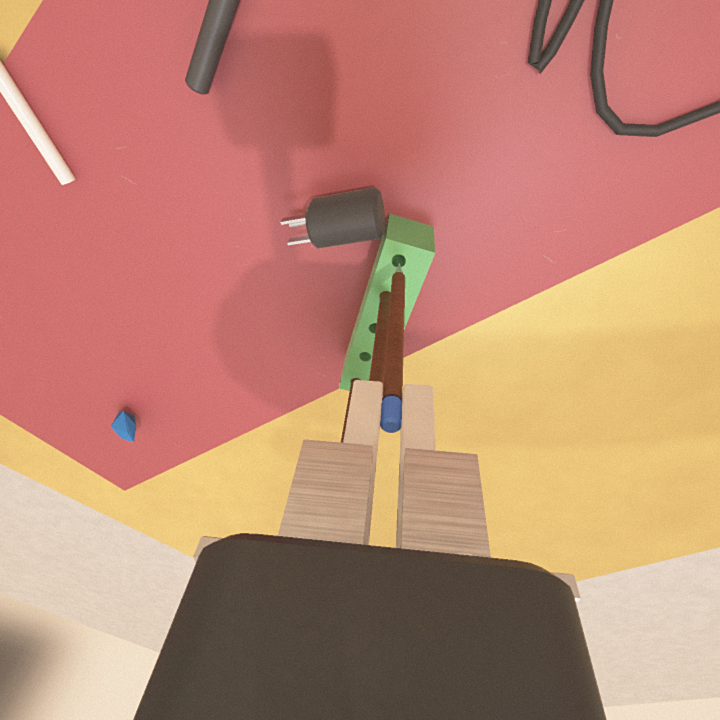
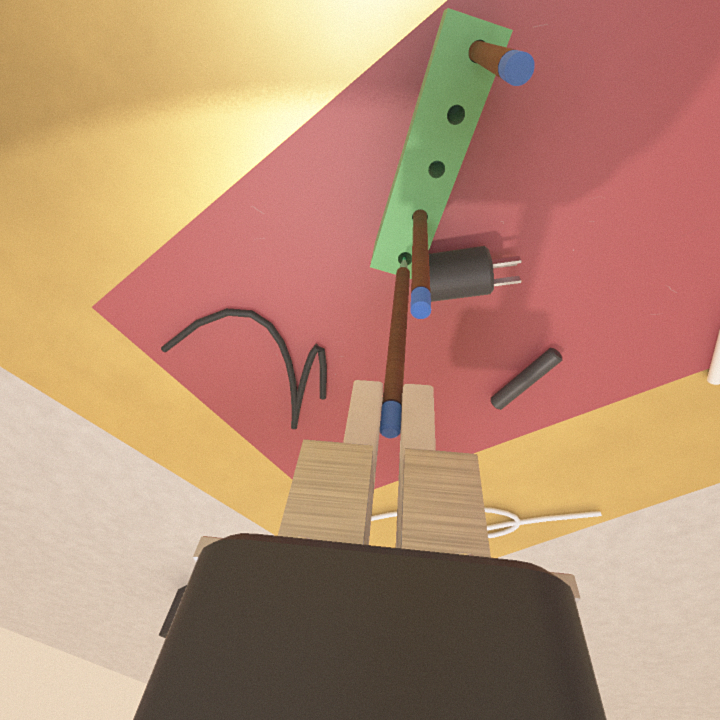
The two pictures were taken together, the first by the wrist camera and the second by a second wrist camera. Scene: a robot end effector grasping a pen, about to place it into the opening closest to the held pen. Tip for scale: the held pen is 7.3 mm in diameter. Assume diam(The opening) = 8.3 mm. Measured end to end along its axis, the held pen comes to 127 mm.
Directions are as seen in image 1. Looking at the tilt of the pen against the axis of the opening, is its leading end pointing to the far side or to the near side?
Far side
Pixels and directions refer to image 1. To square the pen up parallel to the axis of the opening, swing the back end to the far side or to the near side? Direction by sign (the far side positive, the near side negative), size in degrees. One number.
3
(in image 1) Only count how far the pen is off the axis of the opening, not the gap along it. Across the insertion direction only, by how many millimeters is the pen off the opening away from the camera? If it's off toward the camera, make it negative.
+1.2 mm
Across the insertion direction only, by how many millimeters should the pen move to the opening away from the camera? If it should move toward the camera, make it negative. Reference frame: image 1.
-1.2 mm
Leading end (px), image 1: (399, 264)
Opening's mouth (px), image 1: (398, 261)
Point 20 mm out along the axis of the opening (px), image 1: (397, 278)
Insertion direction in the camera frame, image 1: [0.10, -0.64, 0.76]
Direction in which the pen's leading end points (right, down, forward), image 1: [0.09, -0.60, 0.79]
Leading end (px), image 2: (404, 257)
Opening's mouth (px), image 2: (405, 258)
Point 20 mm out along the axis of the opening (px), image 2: (404, 274)
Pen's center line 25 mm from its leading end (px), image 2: (402, 280)
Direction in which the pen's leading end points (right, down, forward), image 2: [0.12, -0.64, 0.76]
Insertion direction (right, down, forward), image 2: [0.10, -0.60, 0.79]
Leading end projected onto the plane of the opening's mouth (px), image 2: (404, 256)
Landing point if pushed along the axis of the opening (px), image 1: (399, 263)
